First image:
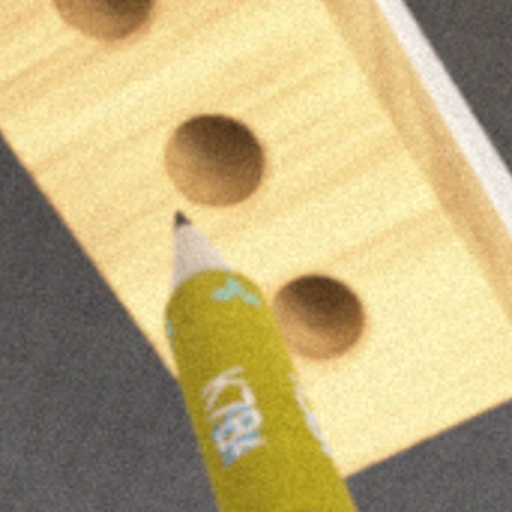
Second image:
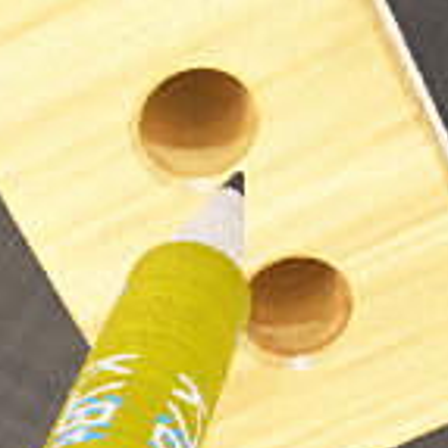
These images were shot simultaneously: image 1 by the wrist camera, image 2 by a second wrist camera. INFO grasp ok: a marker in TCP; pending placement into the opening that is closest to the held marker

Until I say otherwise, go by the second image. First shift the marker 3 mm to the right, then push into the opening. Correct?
Not yet. That move goes the wrong way. Swing the marker's back end 15° to the right and 5° further from the camera, pivoting on its leading end. Shift the marker 3 mm to the left. Then push it straight in.
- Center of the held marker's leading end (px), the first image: (178, 214)
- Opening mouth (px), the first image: (213, 165)
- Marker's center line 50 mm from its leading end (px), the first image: (256, 428)
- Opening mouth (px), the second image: (199, 128)
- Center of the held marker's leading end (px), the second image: (239, 176)
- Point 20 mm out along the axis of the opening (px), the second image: (217, 214)
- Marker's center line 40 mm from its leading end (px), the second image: (156, 369)
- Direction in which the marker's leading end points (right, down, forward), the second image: [0.27, -0.53, 0.81]
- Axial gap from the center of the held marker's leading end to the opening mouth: 13 mm
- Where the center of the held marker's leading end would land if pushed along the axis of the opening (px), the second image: (226, 122)
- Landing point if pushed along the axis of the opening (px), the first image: (191, 170)
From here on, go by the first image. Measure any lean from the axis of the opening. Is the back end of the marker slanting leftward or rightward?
It slants rightward.
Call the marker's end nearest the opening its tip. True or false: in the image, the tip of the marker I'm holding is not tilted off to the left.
False
